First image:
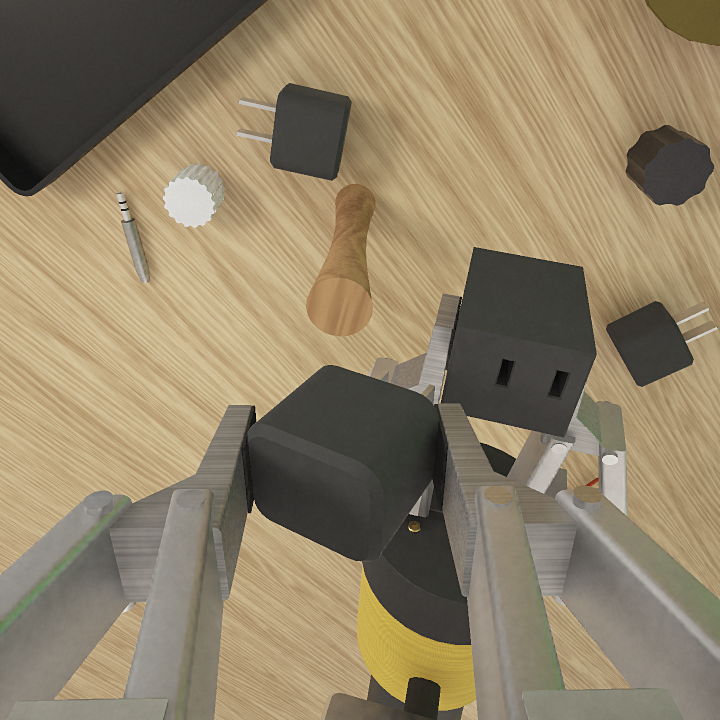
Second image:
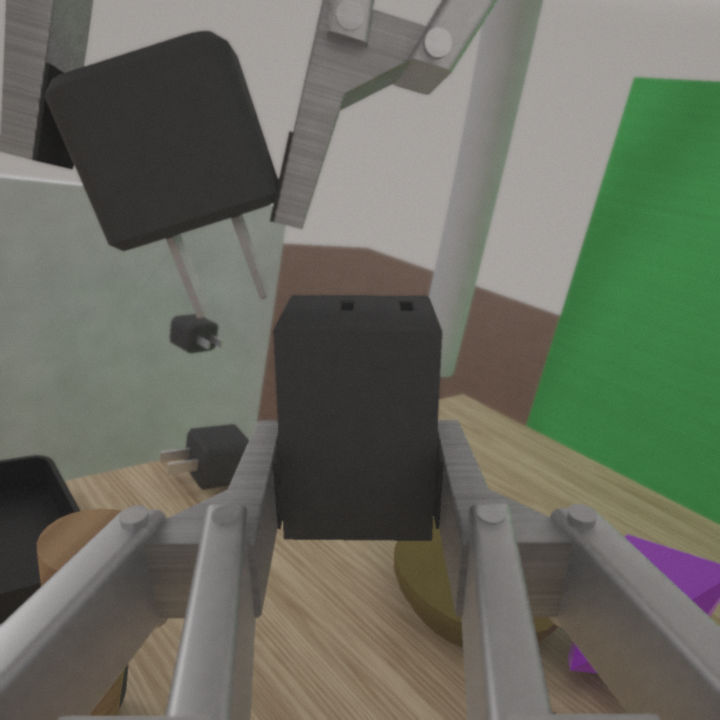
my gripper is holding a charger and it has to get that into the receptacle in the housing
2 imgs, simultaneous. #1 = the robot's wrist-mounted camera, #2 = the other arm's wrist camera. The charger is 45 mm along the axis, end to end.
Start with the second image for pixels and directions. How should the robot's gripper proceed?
Tilt the charger's rear end 16.5 degrees to the right and 2.8 degrees nearer to the camera, pivoting on its leading end. Turn it 5.5 degrees clockwise, as seen from its rear end. Shift the charger 29.1 mm to the right and 5.6 mm further from the camera. Then guide it straight in.
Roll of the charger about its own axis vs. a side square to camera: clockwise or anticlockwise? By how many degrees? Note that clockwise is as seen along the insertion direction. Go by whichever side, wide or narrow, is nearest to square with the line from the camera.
Clockwise, 10.9 degrees
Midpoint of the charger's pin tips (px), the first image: [408, 387]
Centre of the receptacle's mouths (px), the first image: [531, 379]
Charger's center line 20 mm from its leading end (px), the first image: [369, 430]
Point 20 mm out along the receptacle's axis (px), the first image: [531, 433]
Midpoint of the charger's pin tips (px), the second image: [234, 305]
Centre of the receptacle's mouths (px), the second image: [376, 305]
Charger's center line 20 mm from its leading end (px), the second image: [197, 205]
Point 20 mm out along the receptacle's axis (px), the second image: [377, 209]
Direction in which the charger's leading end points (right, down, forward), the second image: [0.29, 0.91, 0.31]
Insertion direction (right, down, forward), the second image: [0.00, 0.94, 0.34]
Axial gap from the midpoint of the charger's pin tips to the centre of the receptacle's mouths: 2.2 mm
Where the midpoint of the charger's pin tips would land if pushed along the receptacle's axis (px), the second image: [235, 316]
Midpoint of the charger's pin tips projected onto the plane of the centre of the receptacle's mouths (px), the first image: [410, 382]
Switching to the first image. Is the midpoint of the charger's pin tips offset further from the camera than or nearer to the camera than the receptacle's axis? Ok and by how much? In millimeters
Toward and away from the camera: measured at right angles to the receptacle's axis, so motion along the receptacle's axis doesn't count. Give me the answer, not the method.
Further, 6.4 mm
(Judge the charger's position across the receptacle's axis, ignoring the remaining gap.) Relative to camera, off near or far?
Far
